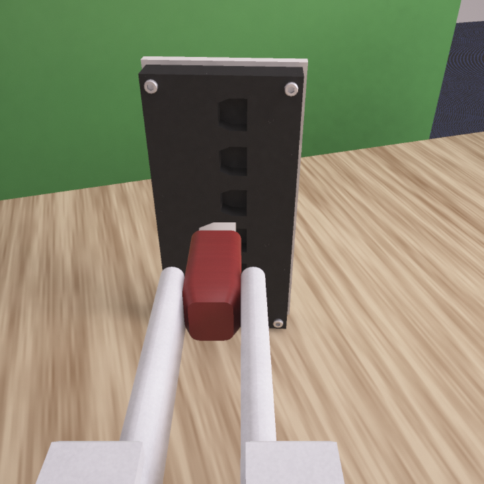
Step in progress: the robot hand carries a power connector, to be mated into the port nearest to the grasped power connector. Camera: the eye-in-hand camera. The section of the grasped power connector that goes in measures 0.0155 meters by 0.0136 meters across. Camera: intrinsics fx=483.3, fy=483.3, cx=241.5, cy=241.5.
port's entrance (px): [233, 161]
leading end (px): [217, 239]
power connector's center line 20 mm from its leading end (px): [215, 269]
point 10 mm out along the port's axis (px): [231, 170]
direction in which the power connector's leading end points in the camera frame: [0.00, -0.52, 0.85]
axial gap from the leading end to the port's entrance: 71.5 mm
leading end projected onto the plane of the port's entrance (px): [233, 158]
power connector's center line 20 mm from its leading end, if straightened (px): [211, 272]
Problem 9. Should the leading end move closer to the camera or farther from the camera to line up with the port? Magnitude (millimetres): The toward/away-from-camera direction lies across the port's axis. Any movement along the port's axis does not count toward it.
1.4 mm farther
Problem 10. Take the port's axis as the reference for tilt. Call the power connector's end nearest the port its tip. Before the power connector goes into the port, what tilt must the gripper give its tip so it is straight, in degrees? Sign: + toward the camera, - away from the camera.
+4.3°
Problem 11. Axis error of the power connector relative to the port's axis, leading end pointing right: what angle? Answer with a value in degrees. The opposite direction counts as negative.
-3.1
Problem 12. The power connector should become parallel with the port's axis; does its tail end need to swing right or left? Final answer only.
left
